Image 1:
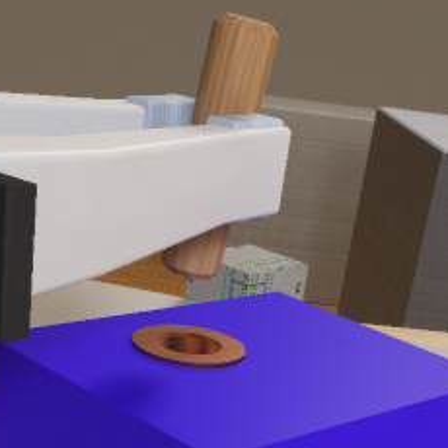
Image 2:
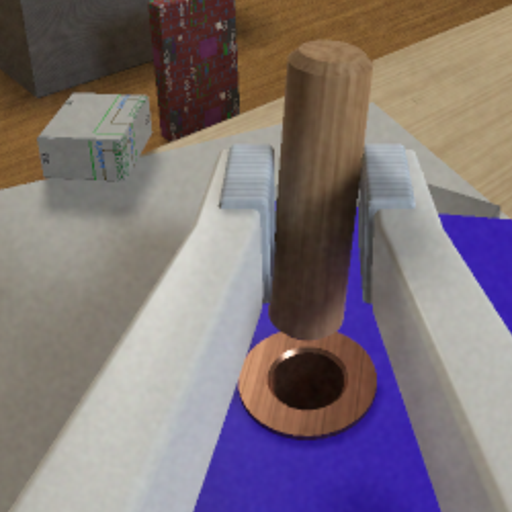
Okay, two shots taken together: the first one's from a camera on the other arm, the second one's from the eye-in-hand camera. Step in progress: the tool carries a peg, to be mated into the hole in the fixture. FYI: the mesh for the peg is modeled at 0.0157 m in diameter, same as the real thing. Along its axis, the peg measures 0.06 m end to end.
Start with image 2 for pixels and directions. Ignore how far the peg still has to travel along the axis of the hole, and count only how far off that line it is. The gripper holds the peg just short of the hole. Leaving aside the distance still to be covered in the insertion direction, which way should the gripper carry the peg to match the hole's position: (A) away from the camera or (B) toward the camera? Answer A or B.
A
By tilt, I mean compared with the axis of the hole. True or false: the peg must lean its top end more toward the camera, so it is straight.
True
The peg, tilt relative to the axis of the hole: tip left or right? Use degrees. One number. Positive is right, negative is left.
-5
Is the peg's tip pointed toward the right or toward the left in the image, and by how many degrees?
Toward the left, 5°
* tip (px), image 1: (188, 271)
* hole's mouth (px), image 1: (189, 343)
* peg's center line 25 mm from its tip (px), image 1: (211, 173)
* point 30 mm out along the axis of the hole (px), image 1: (203, 230)
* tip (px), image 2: (305, 321)
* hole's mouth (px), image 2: (307, 377)
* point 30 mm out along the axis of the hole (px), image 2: (307, 270)
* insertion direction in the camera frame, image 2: [0.00, 0.90, 0.43]
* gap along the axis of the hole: 19.8 mm
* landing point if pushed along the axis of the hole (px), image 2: (305, 390)
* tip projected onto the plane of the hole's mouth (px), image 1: (179, 345)
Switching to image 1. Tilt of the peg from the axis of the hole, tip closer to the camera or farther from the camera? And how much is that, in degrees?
0 degrees
